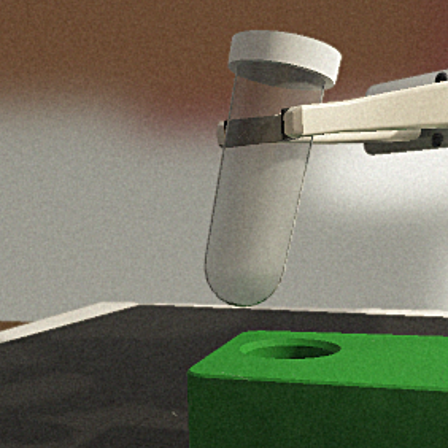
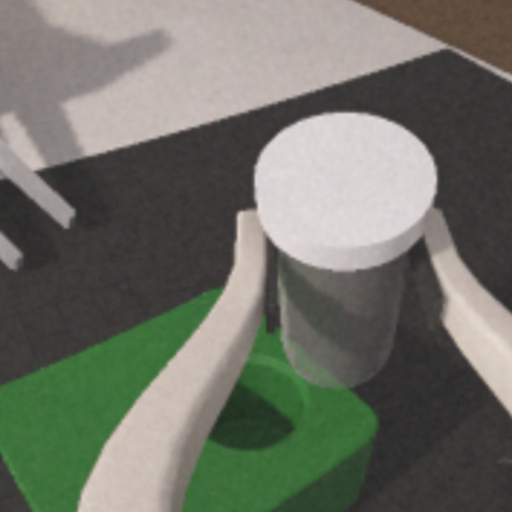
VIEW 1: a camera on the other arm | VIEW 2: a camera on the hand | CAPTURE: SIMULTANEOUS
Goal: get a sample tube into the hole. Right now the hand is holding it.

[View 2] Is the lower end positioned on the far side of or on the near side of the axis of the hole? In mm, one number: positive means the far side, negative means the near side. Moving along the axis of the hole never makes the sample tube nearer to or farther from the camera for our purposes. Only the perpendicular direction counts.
8

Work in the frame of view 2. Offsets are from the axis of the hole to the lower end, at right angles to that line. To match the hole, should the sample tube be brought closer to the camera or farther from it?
Closer

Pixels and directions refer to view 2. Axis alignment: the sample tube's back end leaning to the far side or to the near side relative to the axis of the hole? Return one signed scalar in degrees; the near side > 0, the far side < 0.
11

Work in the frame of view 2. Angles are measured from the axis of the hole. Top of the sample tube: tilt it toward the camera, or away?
Away

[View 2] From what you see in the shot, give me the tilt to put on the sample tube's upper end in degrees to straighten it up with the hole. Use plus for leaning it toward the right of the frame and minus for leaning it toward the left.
3°

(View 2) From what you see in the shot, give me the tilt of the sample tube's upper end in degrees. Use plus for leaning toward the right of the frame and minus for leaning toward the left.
-3°
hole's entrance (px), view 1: (289, 348)
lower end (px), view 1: (236, 305)
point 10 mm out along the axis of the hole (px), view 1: (291, 316)
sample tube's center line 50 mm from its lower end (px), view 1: (268, 140)
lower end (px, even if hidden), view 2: (336, 358)
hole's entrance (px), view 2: (248, 400)
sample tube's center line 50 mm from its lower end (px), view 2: (342, 251)
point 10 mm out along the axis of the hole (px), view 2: (249, 379)
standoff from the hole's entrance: 12 mm
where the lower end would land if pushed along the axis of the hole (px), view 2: (332, 383)
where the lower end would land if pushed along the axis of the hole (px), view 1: (236, 340)
